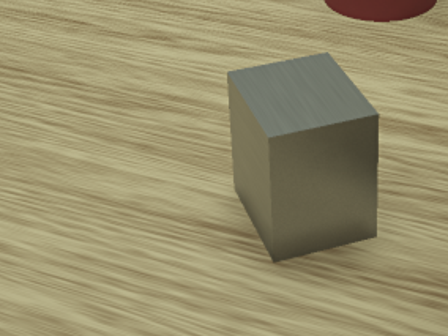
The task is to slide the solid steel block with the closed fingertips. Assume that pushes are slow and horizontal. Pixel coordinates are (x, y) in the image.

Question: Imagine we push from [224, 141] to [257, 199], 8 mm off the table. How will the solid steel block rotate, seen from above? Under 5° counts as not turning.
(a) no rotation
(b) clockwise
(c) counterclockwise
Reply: c
